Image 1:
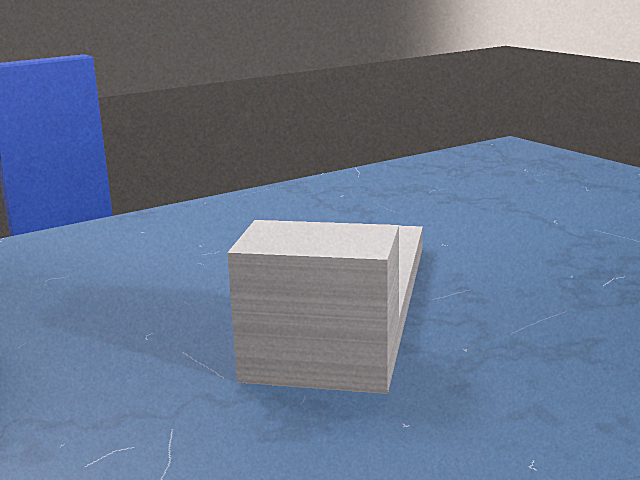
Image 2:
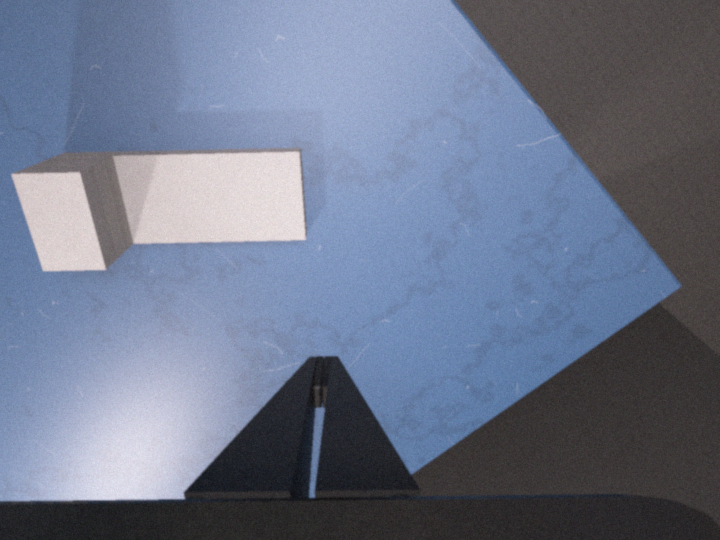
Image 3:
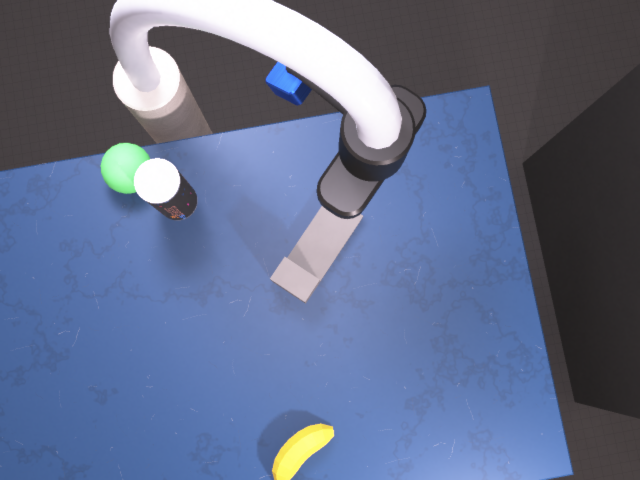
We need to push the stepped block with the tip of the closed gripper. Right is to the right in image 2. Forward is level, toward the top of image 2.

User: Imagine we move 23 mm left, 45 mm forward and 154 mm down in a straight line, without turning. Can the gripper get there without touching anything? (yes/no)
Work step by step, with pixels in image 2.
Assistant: Path of the gripper's tip: (324, 365) to (295, 128)
Height above the table: 166 mm to 12 mm
Nothing is in the way.
Answer: yes
